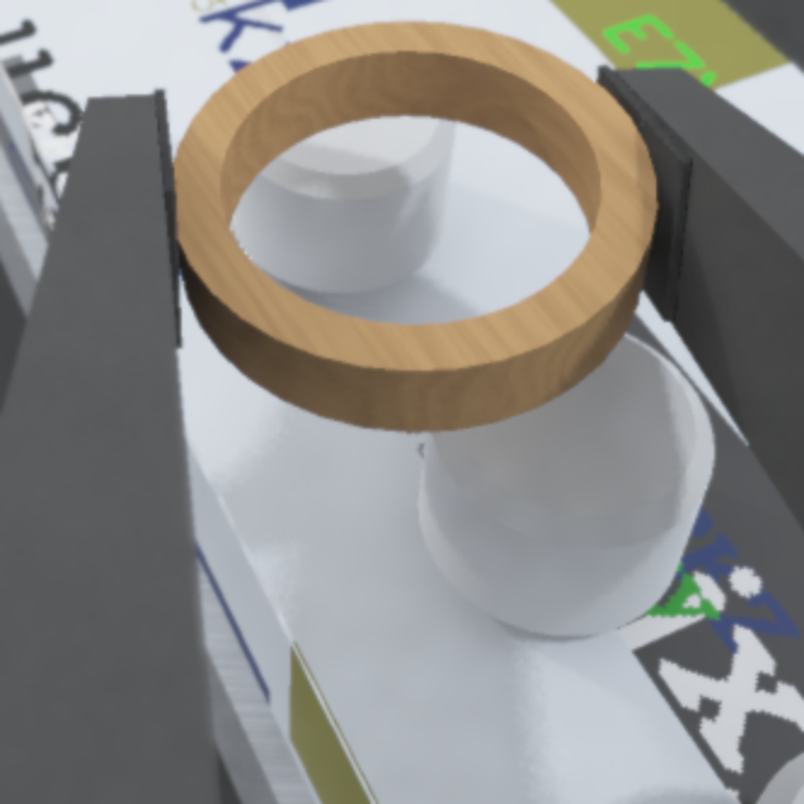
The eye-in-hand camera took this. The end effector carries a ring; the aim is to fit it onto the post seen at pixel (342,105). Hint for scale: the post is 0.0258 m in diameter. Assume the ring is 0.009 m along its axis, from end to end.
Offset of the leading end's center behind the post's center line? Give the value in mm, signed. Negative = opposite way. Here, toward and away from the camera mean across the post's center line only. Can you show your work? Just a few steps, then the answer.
Leading end at (406, 241), post at (342, 105)
Gap along the axis ≈ 11.6 mm
Pushed straight on, it lands at (398, 320)
Its miss has a component of 209.0 px toward the viewer
Scale that way ≈ 6.9 px/mm
Offset = 209.0 / 6.9 = 30.3 mm
Final answer: -30.3
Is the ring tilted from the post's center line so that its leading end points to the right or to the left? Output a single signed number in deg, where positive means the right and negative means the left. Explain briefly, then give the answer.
Leading end at (406, 241)
10 mm back along its center line: (407, 166)
If it were straight, that would be at (413, 165)
The difference has a component of 6.5 px to the left
At about 11.52 px/mm, that's 6.5 / 11.52 = 0.6 mm
Its top leans asin(0.6 / 10) = 3° that way, so its leading end points to the right
Final answer: 3
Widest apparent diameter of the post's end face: 193 px
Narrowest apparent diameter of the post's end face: 130 px
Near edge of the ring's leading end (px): (398, 433)
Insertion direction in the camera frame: [0.05, 0.72, 0.69]
